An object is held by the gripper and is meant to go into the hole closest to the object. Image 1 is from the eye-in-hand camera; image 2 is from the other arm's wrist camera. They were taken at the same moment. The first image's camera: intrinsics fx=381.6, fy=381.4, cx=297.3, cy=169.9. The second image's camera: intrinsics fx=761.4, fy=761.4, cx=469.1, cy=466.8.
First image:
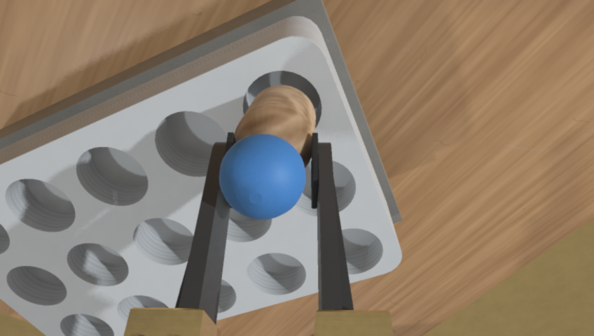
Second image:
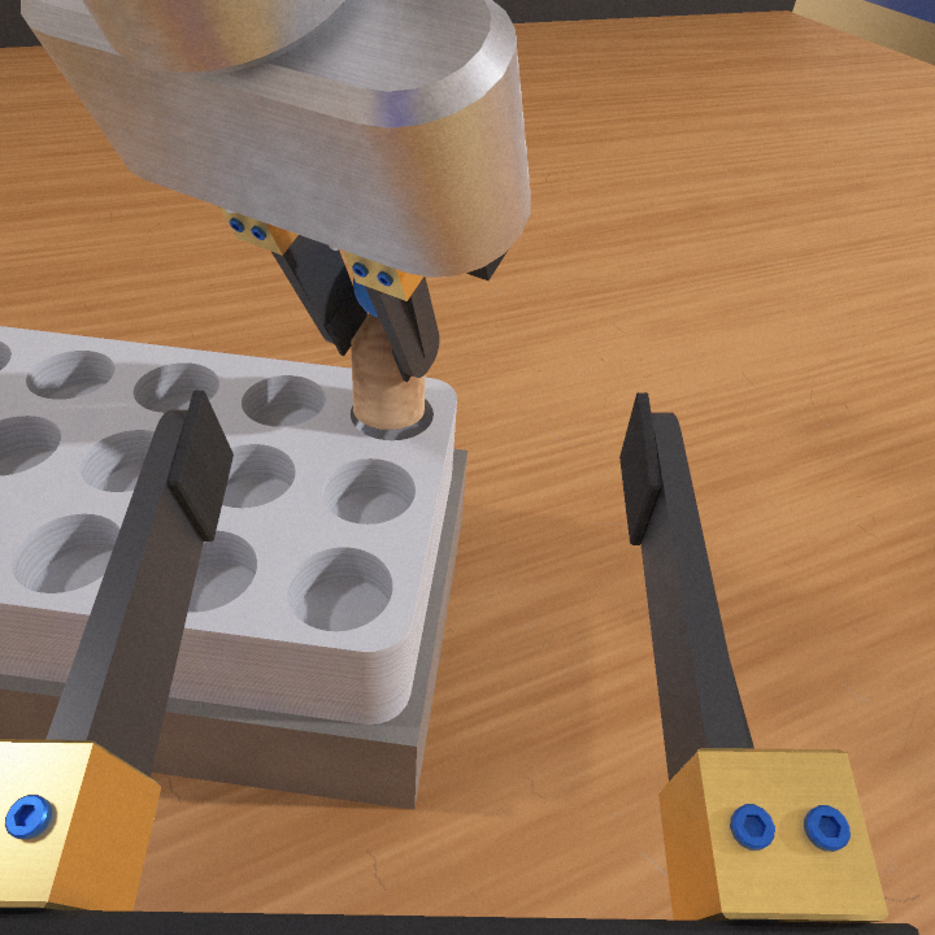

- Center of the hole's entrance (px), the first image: (282, 109)
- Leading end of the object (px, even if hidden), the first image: (282, 117)
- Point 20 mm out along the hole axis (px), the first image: (279, 131)
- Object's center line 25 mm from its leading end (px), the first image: (274, 141)
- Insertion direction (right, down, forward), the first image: [0.02, -0.53, 0.85]
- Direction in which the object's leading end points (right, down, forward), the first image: [0.07, -0.44, 0.89]
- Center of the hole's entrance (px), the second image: (392, 413)
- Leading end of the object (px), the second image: (389, 410)
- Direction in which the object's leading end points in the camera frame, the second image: [-0.06, 0.80, 0.60]
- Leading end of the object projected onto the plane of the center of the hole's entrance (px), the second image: (389, 416)
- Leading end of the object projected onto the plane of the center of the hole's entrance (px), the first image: (282, 114)

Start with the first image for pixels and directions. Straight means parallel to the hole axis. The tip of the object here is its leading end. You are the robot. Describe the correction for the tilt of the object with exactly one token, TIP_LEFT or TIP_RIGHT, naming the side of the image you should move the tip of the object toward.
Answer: TIP_LEFT

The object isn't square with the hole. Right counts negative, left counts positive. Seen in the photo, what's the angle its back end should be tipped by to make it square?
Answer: -4°

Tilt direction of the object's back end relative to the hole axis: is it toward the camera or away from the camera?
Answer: Toward

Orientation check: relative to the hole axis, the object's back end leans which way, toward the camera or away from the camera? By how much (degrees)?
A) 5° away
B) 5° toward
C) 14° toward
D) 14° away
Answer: B

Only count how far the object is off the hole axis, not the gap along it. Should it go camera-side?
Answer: Yes.

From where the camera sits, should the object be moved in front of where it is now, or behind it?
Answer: in front
